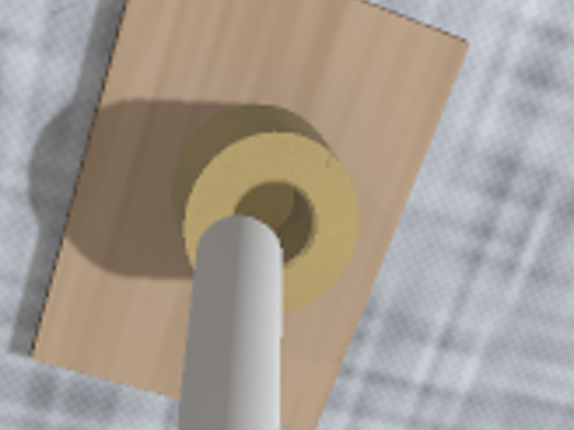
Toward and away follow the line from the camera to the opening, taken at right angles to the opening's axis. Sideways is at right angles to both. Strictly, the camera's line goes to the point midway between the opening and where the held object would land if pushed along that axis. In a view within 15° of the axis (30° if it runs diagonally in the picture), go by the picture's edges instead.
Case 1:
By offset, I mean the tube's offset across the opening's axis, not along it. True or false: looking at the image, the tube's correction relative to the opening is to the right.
True
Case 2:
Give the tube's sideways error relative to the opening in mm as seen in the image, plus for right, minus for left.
-6.2 mm
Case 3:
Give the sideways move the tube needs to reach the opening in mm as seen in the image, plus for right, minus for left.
+6.2 mm
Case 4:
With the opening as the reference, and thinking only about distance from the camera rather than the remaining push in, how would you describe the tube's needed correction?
Further from the camera
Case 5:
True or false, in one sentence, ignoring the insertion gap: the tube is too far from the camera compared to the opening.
False, it is not too far from the camera.
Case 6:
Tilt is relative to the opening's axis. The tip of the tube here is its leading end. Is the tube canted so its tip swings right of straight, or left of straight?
Right
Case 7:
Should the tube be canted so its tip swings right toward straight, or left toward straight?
Left
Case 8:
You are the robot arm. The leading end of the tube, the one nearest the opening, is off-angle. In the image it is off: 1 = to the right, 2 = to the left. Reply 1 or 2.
1
